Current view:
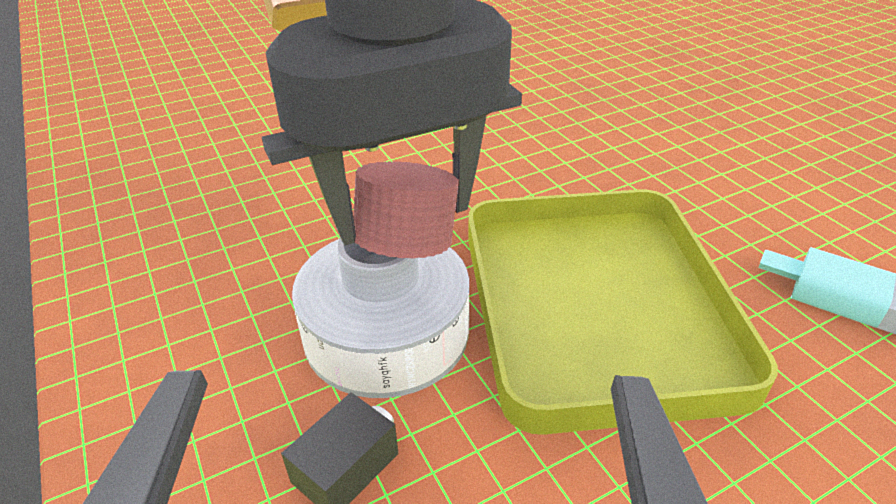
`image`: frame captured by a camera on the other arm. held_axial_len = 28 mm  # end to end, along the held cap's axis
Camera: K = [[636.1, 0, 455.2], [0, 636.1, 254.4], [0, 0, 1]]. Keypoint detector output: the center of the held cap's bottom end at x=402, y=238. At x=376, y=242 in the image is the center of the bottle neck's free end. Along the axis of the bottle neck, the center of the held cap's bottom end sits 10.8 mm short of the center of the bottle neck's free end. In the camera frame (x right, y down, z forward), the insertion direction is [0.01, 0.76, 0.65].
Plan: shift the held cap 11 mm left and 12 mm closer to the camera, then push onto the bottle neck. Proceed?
Not yet. That move goes the wrong way. Swing the held cap's tail end 9° left and 16° closer to the camera, pivoting on its leading end. Move the held cap 11 mm left and 12 mm farther from the camera. Then guide it straight on.
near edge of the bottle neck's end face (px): x=378, y=267
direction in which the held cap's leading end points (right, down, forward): [-0.11, 0.92, 0.38]
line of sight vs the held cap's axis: 68°
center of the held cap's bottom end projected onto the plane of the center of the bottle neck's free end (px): x=403, y=257
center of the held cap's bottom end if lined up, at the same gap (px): x=374, y=223
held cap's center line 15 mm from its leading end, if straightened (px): x=399, y=210
